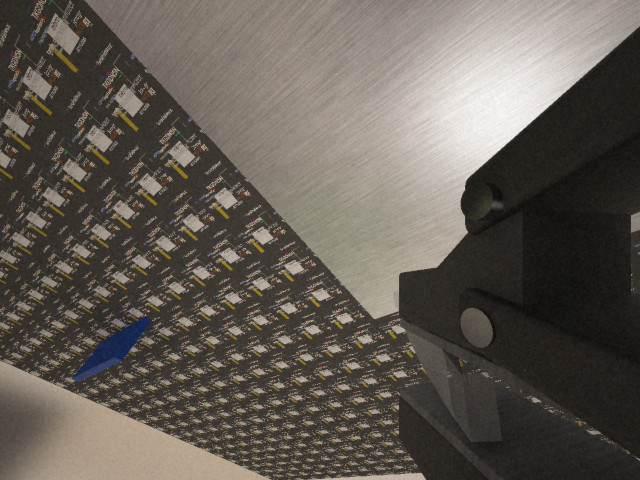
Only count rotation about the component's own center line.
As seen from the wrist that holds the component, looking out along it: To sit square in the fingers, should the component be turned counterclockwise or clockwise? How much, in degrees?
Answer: Clockwise, 7.8°
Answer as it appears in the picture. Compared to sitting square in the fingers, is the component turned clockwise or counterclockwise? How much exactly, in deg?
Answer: Counterclockwise, 7.8°
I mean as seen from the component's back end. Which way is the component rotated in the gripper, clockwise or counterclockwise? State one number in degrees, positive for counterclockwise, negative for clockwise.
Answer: 7.8
